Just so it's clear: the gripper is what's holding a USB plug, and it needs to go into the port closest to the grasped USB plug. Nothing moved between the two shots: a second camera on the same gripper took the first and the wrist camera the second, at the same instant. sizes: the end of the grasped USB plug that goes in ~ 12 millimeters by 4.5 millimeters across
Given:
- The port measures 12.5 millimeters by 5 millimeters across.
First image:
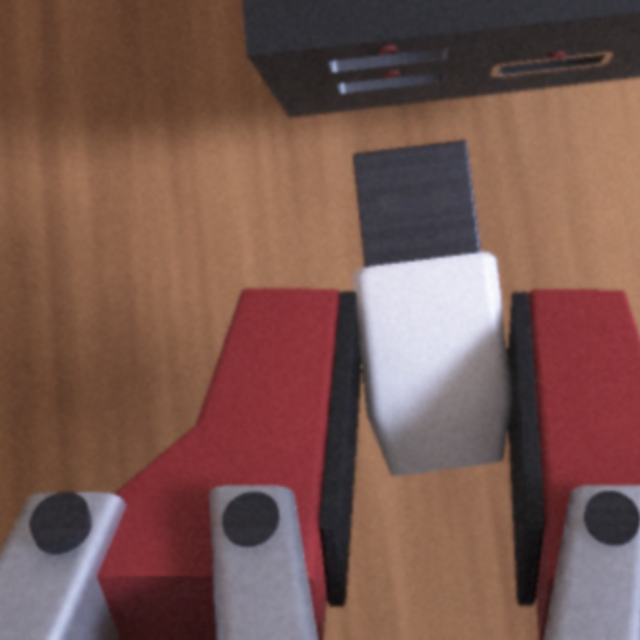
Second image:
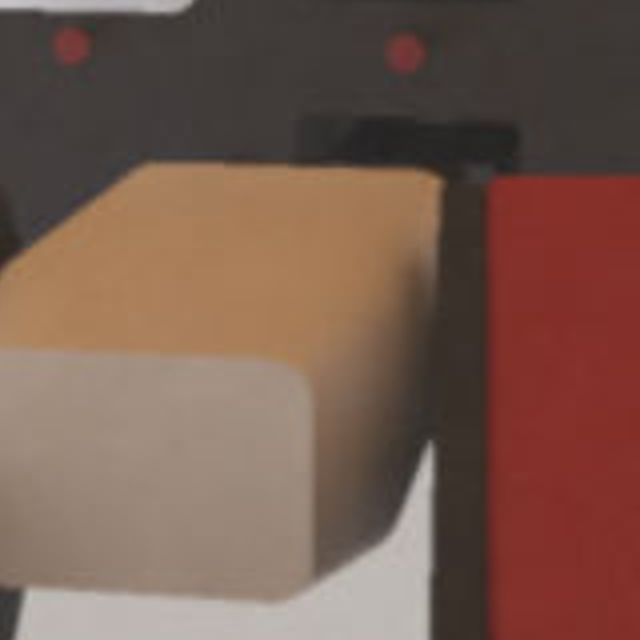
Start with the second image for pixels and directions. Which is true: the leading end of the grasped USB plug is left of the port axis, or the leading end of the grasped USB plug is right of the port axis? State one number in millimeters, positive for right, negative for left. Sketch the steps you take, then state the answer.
Leading end at [348, 205], port at [405, 162]
Gap along the axis ≈ 9.9 mm
Pushed straight in, it lands at [384, 160]
Its miss has a component of 20.9 px left
Scale that way ≈ 18.02 px/mm
Offset = 20.9 / 18.02 = 1.2 mm
Answer: -1.2
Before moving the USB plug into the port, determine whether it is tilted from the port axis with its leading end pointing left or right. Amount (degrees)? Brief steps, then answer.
Leading end at [348, 205]
30 mm back along its center line: [158, 448]
If it were straight, that would be at [160, 439]
The difference has a component of 2.8 px left
At about 30.25 px/mm, that's 2.8 / 30.25 = 0.1 mm
Its tail end leans asin(0.1 / 30) = 0° that way
Answer: 0°
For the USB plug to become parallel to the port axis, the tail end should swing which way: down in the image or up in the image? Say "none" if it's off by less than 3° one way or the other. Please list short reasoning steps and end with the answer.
Leading end at [348, 205]
30 mm back along its center line: [158, 448]
If it were straight, that would be at [160, 439]
The difference has a component of 9.5 px down in the image
At about 30.96 px/mm, that's 9.5 / 30.96 = 0.3 mm
Its tail end leans asin(0.3 / 30) = 1° that way, so its leading end points up in the image
Answer: none
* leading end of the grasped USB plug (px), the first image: [410, 149]
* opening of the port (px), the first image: [388, 60]
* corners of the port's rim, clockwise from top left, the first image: [328, 61], [447, 48], [446, 59], [332, 72]
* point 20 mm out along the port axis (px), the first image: [409, 246]
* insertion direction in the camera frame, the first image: [-0.12, -0.97, 0.21]
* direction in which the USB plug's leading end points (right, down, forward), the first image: [-0.13, -0.97, 0.22]
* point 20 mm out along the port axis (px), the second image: [327, 265]
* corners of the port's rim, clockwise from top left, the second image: [293, 113], [519, 119], [519, 211], [293, 204]
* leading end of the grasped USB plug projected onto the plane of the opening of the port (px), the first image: [399, 59]
